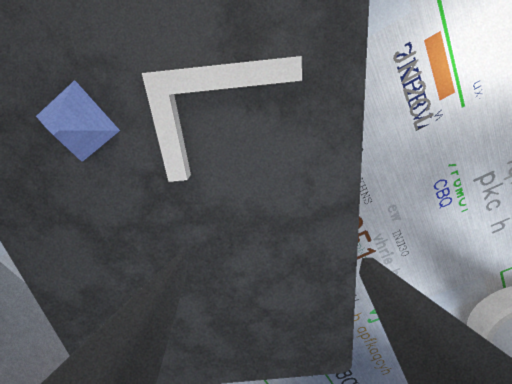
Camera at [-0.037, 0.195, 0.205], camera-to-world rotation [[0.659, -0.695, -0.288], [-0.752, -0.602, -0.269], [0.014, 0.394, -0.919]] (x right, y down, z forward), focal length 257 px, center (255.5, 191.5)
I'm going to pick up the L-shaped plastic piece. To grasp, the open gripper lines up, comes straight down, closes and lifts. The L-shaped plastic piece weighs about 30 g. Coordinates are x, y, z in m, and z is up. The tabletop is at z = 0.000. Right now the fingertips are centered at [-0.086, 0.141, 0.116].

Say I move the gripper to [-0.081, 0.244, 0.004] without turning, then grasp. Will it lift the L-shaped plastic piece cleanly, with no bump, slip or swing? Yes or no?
No

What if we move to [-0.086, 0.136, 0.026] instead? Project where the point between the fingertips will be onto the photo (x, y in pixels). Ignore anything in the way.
[269, 190]

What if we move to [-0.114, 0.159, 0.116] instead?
[201, 282]
